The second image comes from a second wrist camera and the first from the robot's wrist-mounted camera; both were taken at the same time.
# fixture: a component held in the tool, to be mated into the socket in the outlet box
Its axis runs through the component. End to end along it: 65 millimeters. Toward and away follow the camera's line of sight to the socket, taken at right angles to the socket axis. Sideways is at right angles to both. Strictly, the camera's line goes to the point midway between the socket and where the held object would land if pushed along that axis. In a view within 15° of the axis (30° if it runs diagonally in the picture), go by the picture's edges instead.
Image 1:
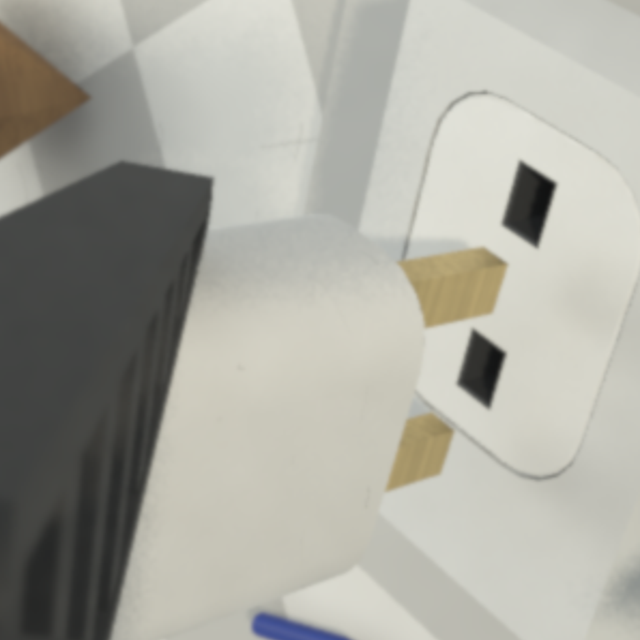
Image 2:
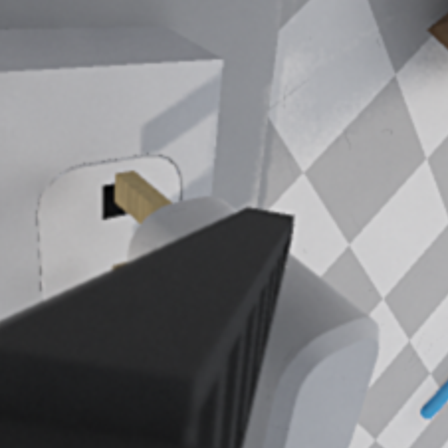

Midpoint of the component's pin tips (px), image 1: (464, 363)
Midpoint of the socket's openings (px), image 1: (504, 289)
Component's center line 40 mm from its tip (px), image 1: (169, 438)
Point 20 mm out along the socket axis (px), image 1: (373, 324)
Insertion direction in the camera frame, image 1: [0.72, -0.21, 0.66]
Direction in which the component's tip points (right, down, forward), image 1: [0.71, -0.17, 0.68]
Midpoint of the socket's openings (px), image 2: (114, 244)
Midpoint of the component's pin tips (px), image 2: (120, 230)
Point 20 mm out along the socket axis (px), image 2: (166, 289)
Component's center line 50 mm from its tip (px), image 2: (272, 370)
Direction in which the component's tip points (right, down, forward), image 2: [-0.71, -0.54, 0.45]
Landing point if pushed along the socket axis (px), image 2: (105, 217)
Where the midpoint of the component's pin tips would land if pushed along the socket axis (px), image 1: (501, 352)
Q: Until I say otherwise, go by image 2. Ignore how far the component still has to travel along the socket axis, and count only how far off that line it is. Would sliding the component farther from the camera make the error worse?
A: No
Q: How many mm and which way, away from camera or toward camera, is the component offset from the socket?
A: 7.0 mm toward the camera.
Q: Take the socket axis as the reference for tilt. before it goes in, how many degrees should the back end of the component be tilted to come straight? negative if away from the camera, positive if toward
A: +2°
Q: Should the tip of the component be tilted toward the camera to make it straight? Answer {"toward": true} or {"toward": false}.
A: {"toward": false}
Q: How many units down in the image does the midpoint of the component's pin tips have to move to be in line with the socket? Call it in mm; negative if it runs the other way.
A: 3.1
